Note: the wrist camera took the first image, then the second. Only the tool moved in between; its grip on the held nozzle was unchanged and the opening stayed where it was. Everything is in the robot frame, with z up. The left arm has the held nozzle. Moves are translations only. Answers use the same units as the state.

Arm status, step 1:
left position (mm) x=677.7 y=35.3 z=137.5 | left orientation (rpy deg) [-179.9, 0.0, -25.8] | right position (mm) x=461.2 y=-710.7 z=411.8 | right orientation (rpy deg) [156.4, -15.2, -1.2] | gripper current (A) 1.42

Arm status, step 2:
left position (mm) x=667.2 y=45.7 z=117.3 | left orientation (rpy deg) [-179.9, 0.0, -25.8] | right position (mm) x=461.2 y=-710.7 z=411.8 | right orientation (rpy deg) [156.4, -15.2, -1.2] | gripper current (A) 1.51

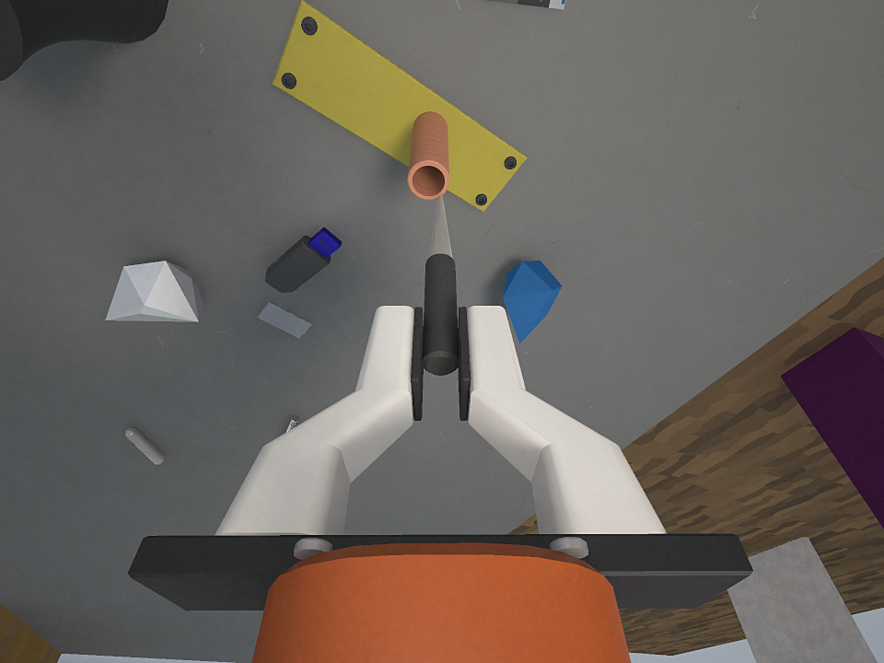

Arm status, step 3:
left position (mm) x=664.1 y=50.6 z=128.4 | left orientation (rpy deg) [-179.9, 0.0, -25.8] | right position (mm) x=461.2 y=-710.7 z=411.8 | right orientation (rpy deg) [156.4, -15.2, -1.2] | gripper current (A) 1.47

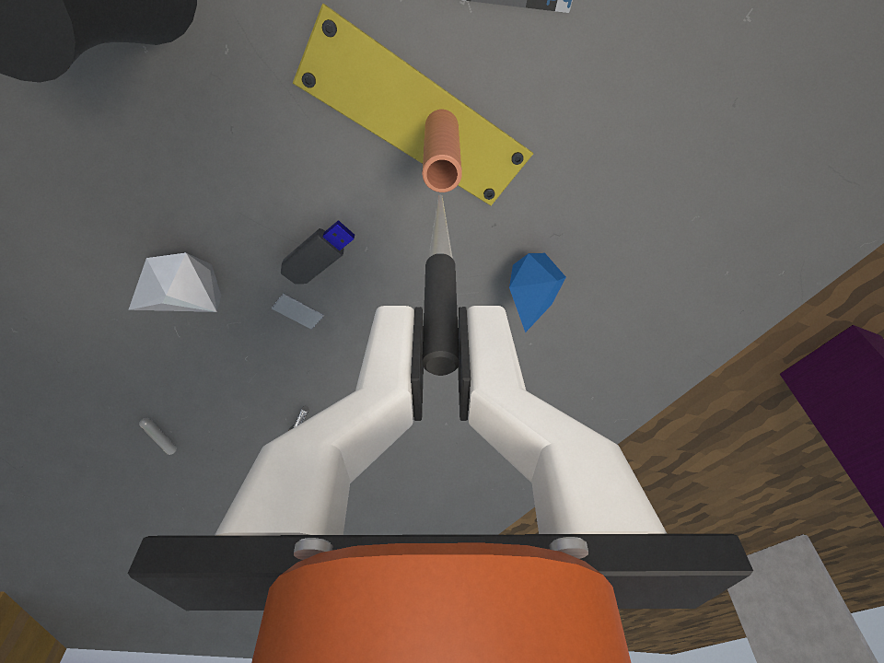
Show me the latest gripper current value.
1.47 A
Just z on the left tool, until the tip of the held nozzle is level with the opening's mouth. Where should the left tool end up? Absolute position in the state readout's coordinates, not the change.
x=664.1 y=50.6 z=117.1
